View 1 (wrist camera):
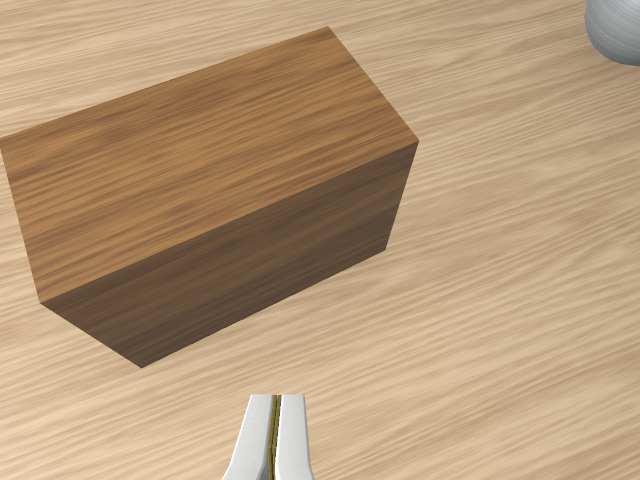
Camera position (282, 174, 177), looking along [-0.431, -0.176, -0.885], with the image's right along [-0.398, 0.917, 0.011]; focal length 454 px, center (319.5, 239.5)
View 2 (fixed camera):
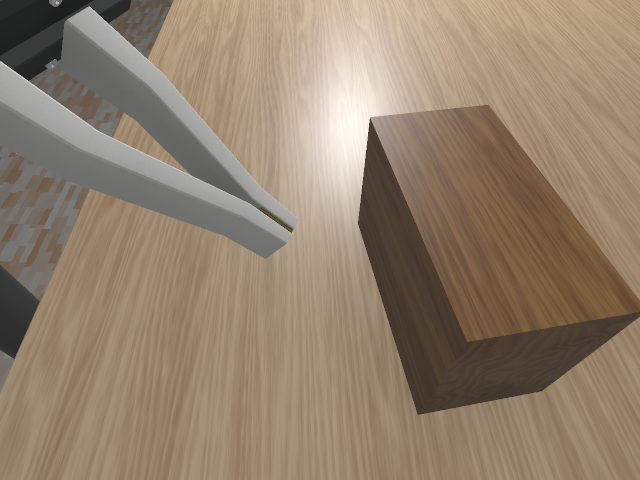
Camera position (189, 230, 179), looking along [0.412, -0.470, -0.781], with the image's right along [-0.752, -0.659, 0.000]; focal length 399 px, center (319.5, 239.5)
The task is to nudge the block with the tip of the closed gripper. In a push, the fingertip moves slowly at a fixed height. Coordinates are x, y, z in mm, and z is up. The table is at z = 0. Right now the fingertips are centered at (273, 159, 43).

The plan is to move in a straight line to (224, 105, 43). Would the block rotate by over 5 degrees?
Yes
